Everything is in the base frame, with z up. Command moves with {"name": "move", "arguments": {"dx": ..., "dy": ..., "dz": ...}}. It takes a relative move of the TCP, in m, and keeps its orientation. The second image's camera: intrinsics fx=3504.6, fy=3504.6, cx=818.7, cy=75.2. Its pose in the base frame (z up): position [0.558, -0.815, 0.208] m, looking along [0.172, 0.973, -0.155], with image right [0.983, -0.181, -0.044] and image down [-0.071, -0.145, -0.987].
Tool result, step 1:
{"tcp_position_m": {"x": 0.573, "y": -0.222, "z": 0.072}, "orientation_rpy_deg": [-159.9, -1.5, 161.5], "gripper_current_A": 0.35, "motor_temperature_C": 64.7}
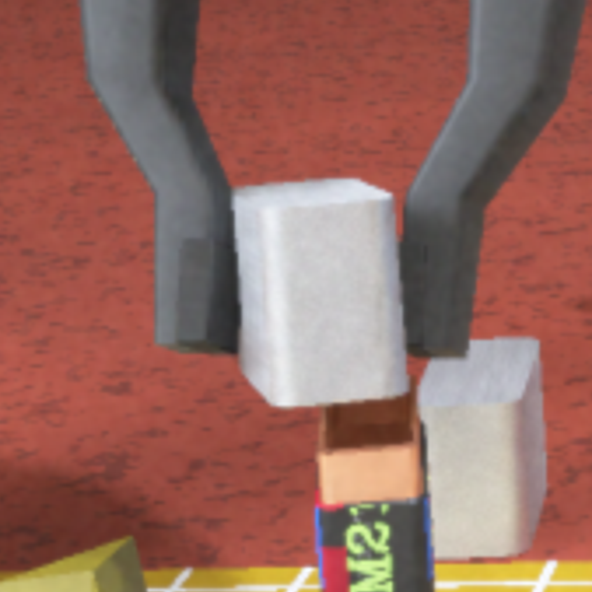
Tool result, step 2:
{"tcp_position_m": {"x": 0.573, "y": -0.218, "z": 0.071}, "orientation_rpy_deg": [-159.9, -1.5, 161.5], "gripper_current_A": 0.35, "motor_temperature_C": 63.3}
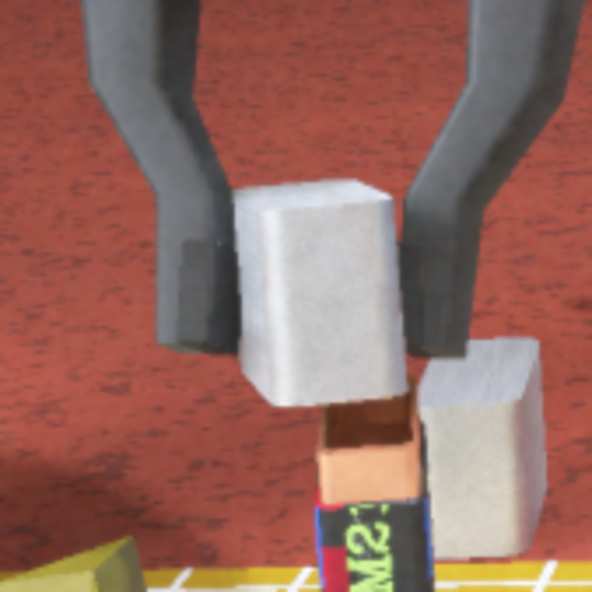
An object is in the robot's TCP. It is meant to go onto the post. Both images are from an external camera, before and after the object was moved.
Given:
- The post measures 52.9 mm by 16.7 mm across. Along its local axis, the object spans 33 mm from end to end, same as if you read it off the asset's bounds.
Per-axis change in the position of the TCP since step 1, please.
{"x": 0.000, "y": 0.004, "z": -0.001}
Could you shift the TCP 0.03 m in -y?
{"name": "move", "arguments": {"dx": 0.000, "dy": -0.030, "dz": 0.000}}
